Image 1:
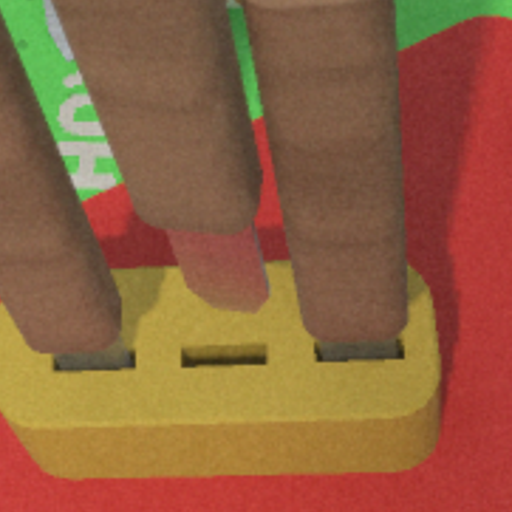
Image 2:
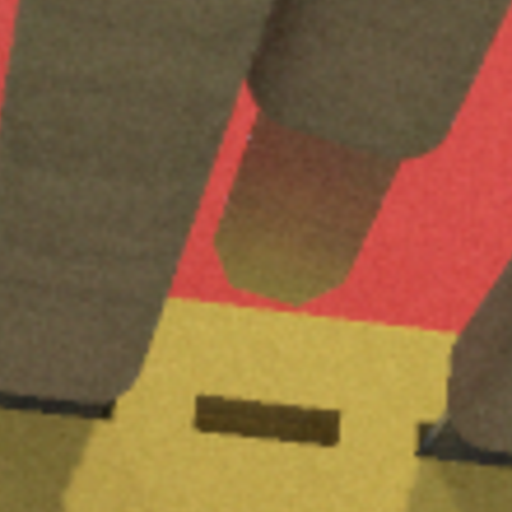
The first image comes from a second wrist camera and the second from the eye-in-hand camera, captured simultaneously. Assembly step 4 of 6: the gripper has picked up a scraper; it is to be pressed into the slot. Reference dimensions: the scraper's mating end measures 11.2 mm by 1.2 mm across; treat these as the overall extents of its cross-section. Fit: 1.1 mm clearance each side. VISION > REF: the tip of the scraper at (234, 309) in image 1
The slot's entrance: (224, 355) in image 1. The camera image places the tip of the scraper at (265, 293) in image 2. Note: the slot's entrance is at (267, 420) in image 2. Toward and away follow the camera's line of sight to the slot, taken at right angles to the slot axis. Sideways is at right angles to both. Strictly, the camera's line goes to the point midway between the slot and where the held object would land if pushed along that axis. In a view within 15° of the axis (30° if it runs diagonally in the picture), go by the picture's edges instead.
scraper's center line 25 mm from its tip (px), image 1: (213, 239)
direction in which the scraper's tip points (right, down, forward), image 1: [0.23, 0.54, 0.81]
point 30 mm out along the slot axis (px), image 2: (323, 312)
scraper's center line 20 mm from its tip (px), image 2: (305, 194)
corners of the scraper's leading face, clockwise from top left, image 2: (232, 279), (300, 300), (298, 307), (230, 286)
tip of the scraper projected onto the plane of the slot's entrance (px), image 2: (224, 383)
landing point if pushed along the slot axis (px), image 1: (252, 372)
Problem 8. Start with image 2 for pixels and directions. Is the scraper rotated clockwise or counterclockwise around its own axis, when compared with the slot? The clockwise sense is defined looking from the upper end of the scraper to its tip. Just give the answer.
clockwise
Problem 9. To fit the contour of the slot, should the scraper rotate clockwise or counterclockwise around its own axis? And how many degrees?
10° counterclockwise
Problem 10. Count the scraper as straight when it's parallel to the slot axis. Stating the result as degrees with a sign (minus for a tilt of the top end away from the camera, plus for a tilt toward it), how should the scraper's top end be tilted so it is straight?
+3°
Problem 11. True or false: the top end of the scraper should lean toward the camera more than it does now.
True
